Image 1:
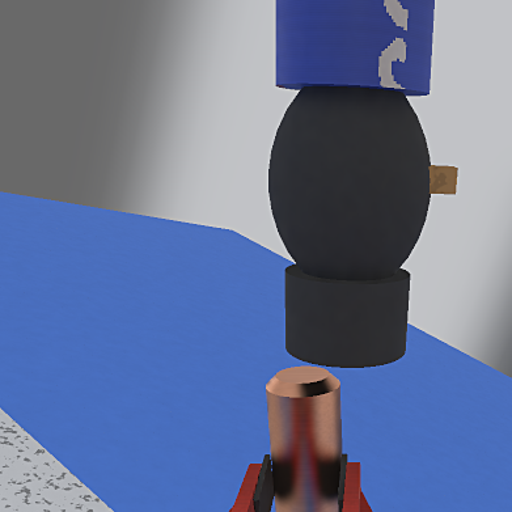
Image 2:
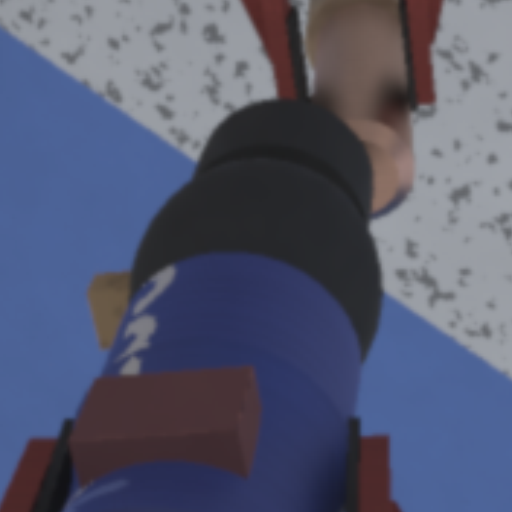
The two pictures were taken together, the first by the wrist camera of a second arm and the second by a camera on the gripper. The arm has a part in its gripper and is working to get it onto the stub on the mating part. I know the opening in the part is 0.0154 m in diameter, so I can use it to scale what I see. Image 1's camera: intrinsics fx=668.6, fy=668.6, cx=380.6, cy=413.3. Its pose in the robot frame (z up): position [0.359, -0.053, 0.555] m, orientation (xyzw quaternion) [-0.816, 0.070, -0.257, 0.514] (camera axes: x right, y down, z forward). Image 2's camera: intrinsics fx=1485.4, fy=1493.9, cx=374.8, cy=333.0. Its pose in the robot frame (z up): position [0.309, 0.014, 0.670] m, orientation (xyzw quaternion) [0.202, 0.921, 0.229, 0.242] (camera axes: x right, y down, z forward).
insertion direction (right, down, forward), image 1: [0.01, 0.93, 0.38]
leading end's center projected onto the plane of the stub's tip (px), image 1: (346, 379)
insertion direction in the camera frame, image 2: [0.00, -0.50, 0.86]
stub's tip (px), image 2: (359, 177)
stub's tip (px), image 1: (302, 374)

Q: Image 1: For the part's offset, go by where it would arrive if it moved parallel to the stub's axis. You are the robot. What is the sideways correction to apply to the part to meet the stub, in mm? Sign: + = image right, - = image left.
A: -8 mm

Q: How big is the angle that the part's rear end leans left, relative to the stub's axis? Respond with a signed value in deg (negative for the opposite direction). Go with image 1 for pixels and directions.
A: -3

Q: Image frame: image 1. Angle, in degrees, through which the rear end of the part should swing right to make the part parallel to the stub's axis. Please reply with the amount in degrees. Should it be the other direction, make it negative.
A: -3
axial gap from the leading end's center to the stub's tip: 6 mm
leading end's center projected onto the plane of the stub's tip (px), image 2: (288, 161)
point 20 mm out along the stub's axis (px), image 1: (296, 268)

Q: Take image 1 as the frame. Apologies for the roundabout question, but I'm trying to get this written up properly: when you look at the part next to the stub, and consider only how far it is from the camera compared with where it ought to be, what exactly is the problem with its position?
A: It's too close to the camera

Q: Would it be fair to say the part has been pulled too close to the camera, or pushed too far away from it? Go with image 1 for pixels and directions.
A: pulled
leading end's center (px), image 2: (286, 181)
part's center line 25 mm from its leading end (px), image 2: (261, 277)
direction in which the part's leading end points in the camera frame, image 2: [0.06, -0.50, 0.86]
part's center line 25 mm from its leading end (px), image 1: (349, 206)
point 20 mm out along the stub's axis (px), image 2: (357, 249)
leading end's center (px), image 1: (345, 349)

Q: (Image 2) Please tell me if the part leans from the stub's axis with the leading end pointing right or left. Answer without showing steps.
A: right

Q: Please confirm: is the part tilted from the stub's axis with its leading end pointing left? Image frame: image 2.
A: no
